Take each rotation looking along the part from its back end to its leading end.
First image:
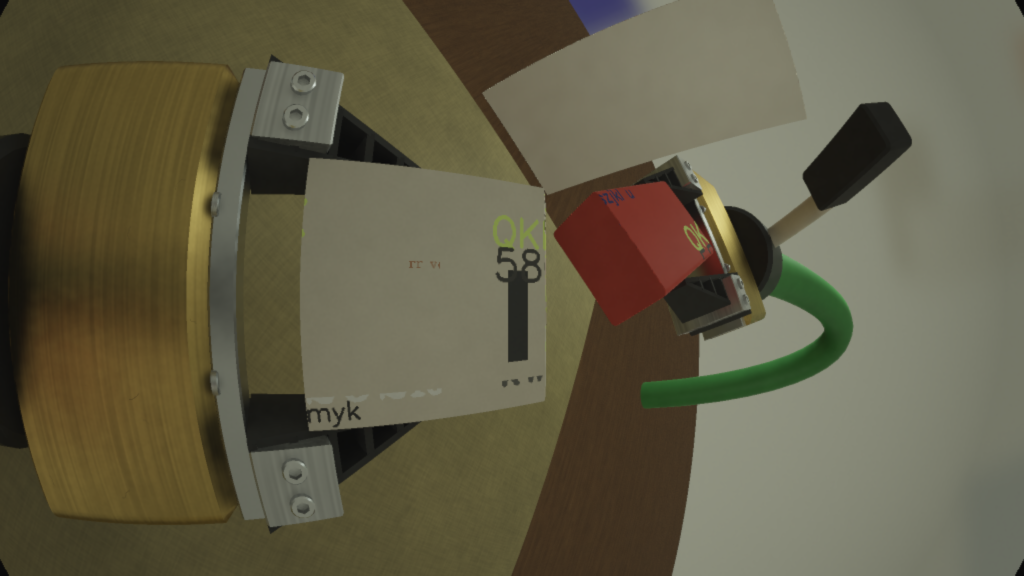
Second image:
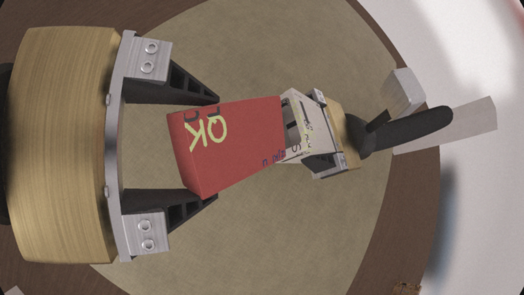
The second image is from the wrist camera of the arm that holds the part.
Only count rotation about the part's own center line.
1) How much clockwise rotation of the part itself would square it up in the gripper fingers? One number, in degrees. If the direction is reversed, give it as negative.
-7
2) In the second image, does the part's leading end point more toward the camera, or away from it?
Away
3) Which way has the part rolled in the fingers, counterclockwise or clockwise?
Clockwise
